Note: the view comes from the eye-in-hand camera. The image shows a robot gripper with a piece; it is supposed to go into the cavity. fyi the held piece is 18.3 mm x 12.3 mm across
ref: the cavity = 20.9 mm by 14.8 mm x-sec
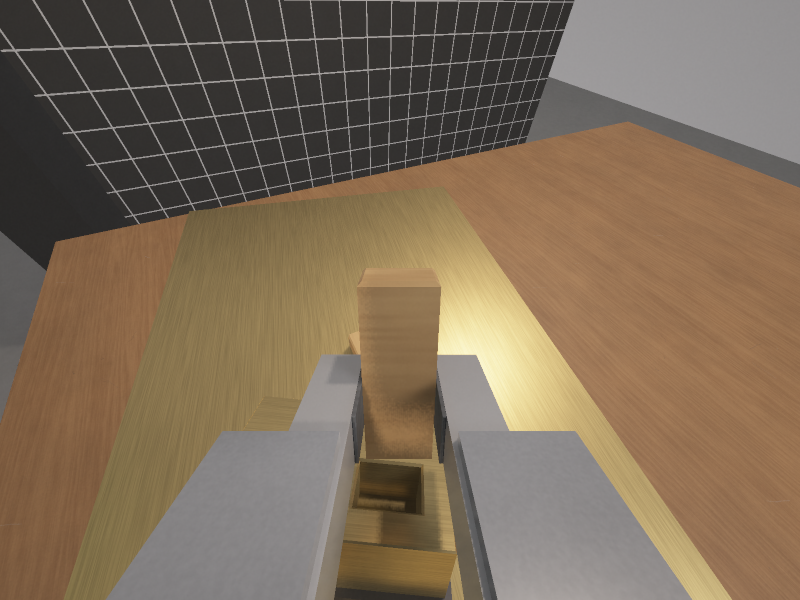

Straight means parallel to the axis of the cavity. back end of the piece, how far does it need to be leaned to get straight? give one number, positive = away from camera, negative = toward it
-3°
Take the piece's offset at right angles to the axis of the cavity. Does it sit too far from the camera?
Yes.
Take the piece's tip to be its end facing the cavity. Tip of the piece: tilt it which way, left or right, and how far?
4° to the left
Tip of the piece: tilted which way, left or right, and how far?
4° to the right
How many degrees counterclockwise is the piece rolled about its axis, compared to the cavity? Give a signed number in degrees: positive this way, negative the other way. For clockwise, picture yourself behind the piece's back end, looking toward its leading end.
3
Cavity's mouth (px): (388, 484)
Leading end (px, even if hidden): (399, 443)
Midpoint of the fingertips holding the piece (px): (399, 374)
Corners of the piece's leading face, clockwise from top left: (373, 429), (425, 429), (427, 458), (370, 458)
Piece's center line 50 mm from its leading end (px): (399, 286)
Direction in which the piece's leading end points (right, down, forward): [0.00, 0.93, 0.37]
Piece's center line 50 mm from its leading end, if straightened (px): (414, 291)
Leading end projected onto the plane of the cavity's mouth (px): (395, 480)
